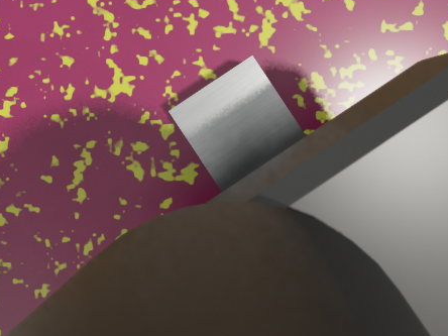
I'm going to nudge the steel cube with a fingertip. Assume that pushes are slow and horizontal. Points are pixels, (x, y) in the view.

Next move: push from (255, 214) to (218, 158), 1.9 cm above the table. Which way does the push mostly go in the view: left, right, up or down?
up

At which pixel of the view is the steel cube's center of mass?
(241, 122)

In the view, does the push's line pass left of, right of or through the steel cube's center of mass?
Left of it

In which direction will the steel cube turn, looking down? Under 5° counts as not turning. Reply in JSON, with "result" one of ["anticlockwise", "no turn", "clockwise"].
{"result": "clockwise"}
